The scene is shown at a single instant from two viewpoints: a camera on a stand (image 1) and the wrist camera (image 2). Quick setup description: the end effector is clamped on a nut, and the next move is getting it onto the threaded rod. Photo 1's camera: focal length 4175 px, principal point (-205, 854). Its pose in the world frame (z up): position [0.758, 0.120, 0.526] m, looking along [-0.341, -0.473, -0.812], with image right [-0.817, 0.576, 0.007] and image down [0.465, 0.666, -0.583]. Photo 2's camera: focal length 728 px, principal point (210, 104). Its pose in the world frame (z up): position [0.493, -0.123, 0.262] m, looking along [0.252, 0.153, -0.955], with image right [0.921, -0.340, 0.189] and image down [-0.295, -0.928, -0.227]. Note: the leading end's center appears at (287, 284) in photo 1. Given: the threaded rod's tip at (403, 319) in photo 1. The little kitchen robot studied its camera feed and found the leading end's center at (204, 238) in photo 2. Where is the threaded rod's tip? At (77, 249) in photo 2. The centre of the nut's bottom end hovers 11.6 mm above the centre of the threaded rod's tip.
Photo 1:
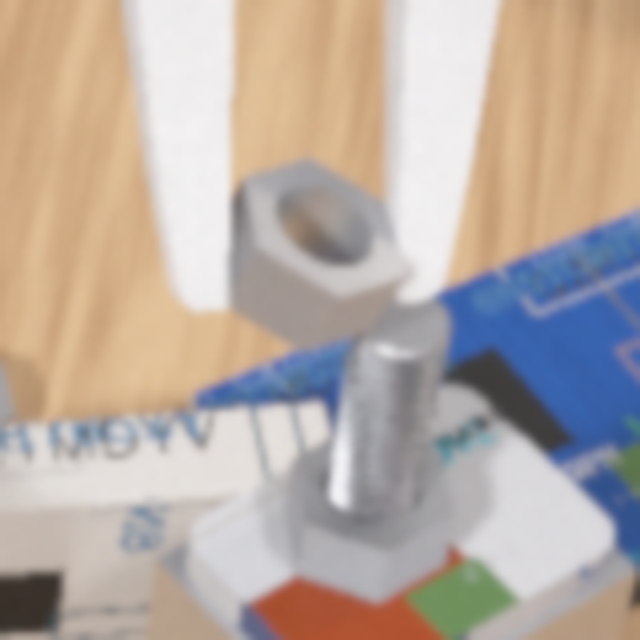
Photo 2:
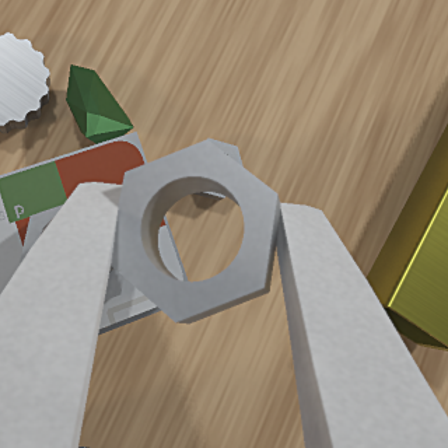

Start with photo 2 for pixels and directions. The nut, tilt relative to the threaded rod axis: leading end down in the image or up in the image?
Down
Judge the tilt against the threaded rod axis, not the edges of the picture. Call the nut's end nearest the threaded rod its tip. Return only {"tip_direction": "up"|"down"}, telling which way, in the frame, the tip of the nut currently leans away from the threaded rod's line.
{"tip_direction": "down"}
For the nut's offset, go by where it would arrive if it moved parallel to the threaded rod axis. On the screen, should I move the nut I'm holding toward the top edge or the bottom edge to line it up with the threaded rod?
bottom
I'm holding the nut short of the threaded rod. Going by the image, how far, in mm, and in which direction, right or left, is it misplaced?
16.4 mm, right
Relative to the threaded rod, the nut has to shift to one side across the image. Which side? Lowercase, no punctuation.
left
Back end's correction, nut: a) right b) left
a
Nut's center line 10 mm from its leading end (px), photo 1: (324, 227)
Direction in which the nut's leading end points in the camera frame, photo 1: [-0.34, 0.56, 0.76]
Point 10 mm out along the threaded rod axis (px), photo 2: (79, 246)
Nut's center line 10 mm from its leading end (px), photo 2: (192, 228)
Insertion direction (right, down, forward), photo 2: [-0.19, 0.23, 0.96]
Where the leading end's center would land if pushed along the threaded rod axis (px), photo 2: (190, 242)
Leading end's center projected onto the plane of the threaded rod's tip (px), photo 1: (277, 351)
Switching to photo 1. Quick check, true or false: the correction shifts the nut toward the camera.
False
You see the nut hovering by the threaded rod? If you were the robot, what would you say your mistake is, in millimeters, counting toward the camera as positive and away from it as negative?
+8.2 mm
